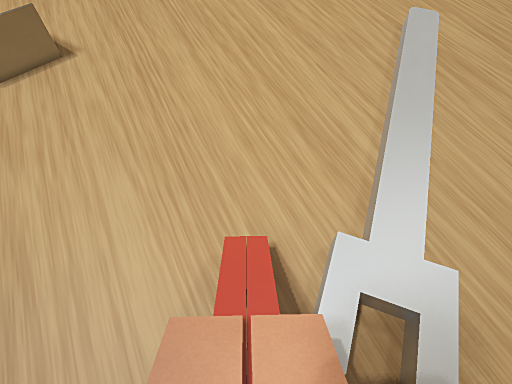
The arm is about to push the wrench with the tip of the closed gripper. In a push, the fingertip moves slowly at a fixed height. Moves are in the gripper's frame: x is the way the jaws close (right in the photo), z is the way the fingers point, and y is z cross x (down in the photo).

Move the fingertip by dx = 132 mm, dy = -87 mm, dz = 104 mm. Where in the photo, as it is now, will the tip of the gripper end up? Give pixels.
(428, 69)

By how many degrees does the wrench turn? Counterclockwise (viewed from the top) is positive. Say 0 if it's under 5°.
-7

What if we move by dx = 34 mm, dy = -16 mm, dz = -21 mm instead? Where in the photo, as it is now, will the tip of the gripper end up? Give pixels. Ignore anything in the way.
(336, 236)
